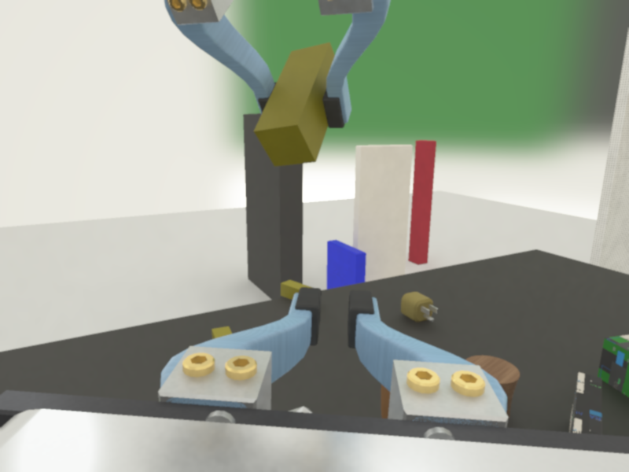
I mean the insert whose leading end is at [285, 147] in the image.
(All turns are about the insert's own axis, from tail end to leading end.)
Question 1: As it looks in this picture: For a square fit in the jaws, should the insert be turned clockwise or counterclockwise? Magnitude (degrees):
11° clockwise
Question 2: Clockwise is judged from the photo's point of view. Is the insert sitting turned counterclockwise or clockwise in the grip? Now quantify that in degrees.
11° counterclockwise
